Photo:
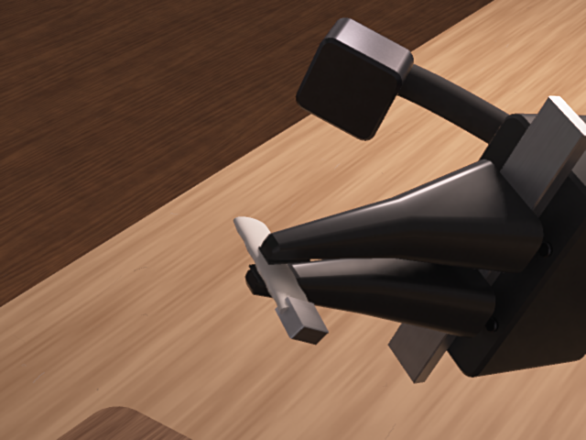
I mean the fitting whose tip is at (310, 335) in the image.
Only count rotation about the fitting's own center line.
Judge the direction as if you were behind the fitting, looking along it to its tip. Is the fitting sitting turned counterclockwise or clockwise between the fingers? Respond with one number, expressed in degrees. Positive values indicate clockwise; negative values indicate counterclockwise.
-18.7
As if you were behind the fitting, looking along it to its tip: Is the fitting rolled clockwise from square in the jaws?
no
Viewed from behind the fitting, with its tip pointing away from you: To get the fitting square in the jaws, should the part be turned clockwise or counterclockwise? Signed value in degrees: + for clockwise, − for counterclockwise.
18.7
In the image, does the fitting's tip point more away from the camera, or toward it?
toward
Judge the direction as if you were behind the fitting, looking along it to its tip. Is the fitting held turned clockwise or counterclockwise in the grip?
counterclockwise
